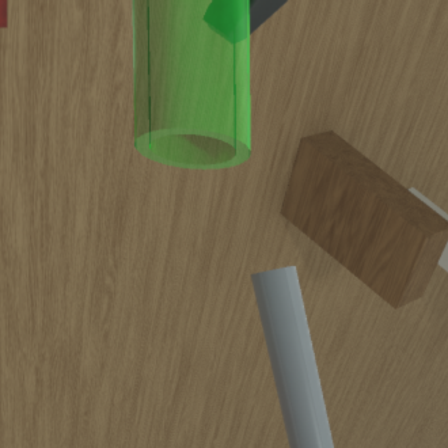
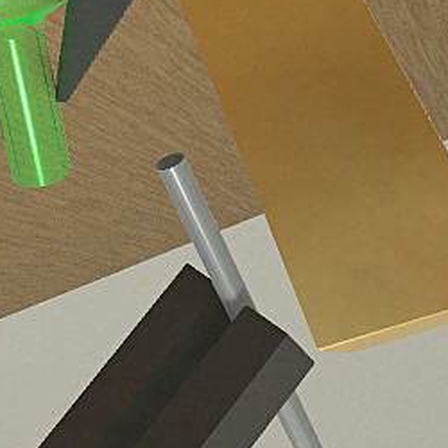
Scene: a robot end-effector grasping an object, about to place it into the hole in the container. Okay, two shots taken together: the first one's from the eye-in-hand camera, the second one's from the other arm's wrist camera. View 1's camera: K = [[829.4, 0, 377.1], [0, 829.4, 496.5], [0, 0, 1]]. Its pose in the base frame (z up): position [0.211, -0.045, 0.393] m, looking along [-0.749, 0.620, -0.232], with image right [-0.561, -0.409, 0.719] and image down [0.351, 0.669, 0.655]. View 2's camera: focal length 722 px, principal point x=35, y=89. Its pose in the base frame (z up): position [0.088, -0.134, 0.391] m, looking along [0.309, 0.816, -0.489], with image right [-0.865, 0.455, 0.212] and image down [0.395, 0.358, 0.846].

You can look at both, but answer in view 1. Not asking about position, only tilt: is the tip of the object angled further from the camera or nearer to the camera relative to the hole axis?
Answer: nearer
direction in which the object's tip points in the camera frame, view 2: [-0.45, -0.86, -0.25]
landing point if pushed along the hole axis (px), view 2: x=165, y=132
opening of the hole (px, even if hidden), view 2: x=41, y=172
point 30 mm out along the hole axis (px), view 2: x=66, y=290
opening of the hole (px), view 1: x=193, y=150
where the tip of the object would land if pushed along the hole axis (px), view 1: x=272, y=220
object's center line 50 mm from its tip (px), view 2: x=254, y=337
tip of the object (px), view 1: x=272, y=270
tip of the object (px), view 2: x=169, y=161
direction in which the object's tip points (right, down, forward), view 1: [-0.19, -0.95, -0.26]
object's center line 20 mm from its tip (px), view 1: x=302, y=405
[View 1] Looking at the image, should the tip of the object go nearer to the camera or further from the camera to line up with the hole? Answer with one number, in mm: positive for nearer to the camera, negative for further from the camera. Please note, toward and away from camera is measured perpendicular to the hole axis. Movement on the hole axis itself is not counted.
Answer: 26.8
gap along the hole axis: 7.1 mm
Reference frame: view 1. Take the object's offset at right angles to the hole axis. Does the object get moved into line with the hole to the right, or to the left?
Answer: left
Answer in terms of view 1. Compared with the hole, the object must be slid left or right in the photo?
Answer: Left
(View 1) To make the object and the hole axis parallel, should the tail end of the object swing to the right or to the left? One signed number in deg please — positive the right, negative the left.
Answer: -13
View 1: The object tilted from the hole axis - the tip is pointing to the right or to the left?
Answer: left
